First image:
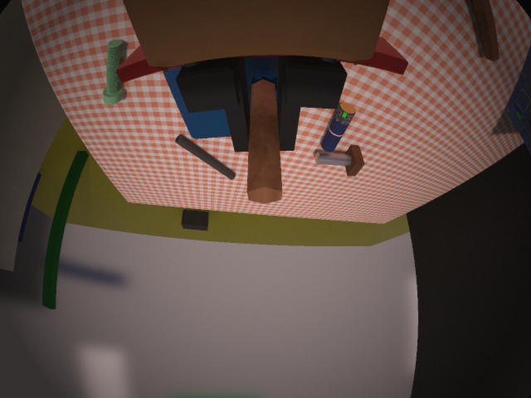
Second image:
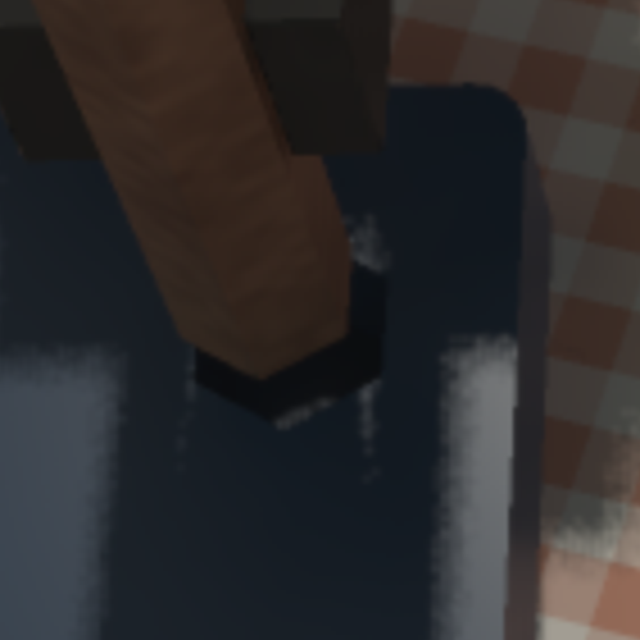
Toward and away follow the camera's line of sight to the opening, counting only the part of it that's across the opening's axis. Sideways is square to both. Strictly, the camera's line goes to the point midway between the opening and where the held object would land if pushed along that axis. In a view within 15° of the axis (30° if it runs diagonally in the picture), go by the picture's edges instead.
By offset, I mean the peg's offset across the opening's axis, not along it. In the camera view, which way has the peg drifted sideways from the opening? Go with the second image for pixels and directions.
To the left

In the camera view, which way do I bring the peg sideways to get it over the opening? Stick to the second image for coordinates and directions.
To the right
